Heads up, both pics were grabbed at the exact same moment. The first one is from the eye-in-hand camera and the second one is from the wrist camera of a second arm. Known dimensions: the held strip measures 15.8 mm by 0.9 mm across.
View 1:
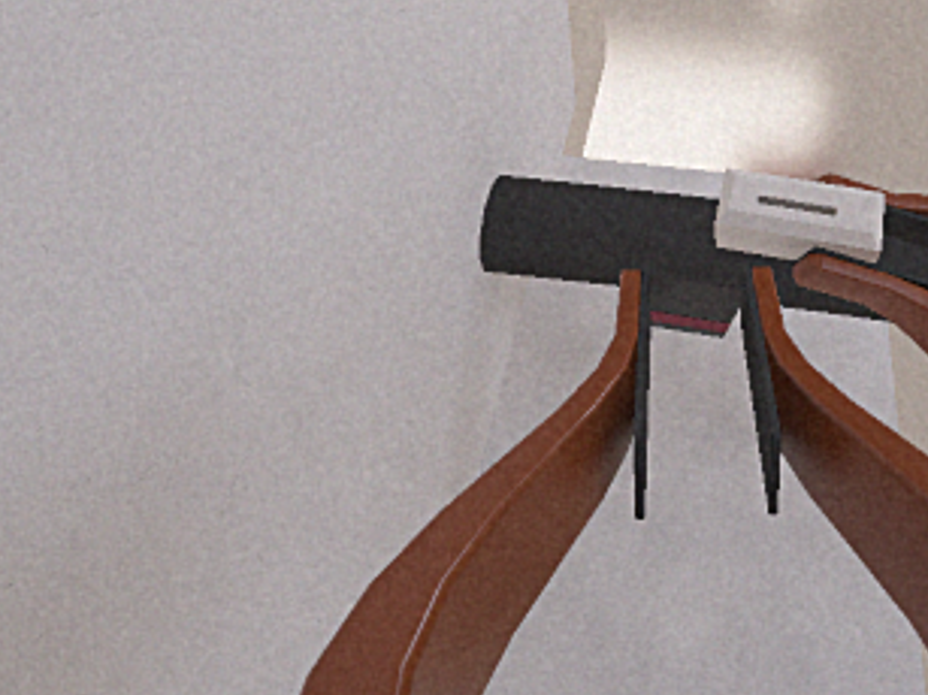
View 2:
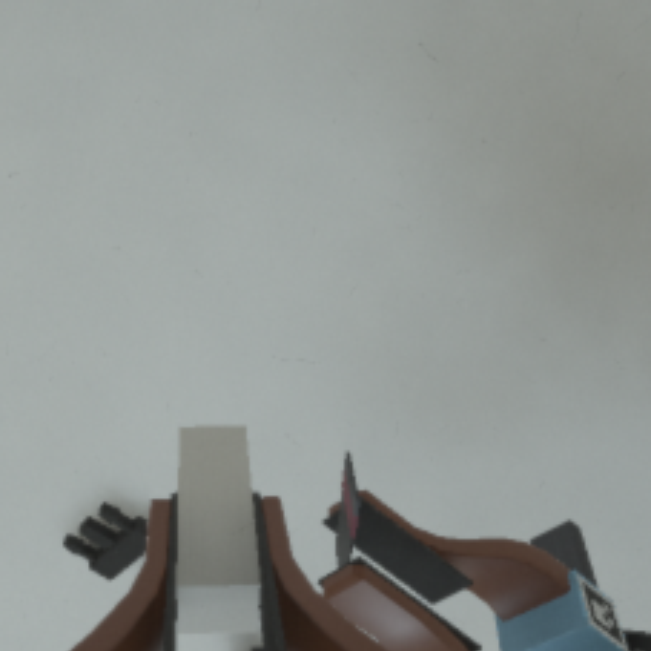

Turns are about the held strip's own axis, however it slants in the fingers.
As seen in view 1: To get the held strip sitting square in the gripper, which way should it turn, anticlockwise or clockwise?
anticlockwise

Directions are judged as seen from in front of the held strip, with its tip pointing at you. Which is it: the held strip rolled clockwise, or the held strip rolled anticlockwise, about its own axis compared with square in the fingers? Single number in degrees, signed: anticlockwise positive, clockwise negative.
9

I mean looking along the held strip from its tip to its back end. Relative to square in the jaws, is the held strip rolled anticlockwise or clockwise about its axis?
anticlockwise

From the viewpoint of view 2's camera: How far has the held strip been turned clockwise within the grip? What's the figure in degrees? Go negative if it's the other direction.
-9

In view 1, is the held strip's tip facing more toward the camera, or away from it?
away
